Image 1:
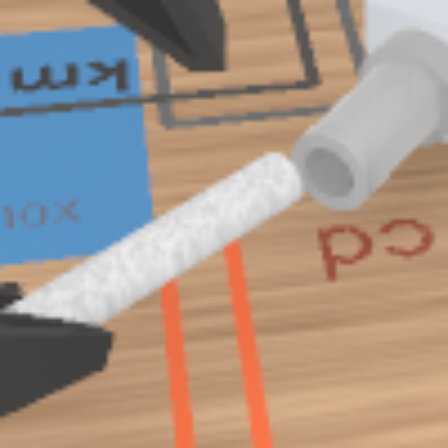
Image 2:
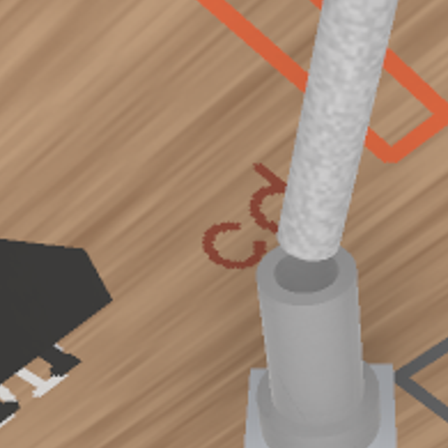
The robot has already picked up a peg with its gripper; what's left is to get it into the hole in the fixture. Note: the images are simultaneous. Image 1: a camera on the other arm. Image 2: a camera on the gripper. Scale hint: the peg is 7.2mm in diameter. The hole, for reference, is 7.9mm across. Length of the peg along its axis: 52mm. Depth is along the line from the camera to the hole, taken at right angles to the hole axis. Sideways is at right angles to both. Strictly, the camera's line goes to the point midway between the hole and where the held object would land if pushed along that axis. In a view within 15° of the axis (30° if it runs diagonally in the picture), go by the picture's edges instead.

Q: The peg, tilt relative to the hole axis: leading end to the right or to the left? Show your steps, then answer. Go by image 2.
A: Leading end at (307, 242)
30 mm back along its center line: (358, 11)
If it were straight, that would be at (285, 8)
The difference has a component of 71.7 px to the right
At about 10.17 px/mm, that's 71.7 / 10.17 = 7.1 mm
Its rear end leans asin(7.1 / 30) = 14° that way, so its leading end points to the left
So: left
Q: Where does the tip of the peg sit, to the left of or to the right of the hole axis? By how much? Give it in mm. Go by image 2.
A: right, 0.5 mm
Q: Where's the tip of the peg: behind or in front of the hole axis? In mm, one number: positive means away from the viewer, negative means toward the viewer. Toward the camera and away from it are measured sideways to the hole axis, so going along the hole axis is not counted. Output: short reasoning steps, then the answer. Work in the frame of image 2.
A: Image 2: leading end at (307, 242), hole at (306, 271)
Image 1: leading end at (285, 175), hole at (329, 173)
Let g be the gap along the axis, d the offset away from image 2's camera, and s the offset to the right in image 2
s ≈ 0.5 mm
In image 2 it looks 3.3 mm out along the axis: 0.75 g + 0.66 d = 3.3
In image 1 it looks -3.7 mm across the axis (down is positive): 0.65 d - 0.76 s = -3.7
Solving: g = 8.9 mm, d = -5.1 mm
So: -5.1
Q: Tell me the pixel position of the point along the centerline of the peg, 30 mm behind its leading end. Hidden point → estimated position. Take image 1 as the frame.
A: (99, 289)
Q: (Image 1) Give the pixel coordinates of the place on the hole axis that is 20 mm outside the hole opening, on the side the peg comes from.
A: (245, 256)
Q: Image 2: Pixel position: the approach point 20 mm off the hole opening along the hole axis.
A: (293, 135)
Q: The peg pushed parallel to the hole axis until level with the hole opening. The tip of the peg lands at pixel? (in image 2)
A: (313, 299)
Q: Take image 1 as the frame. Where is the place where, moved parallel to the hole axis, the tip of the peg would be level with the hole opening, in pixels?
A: (322, 140)
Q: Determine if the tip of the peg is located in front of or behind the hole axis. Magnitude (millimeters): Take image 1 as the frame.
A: in front, 3.6 mm
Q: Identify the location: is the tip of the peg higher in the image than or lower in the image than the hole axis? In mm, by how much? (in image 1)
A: higher, 3.8 mm
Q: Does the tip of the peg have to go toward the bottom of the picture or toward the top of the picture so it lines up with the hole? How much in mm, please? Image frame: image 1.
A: down, 3.8 mm
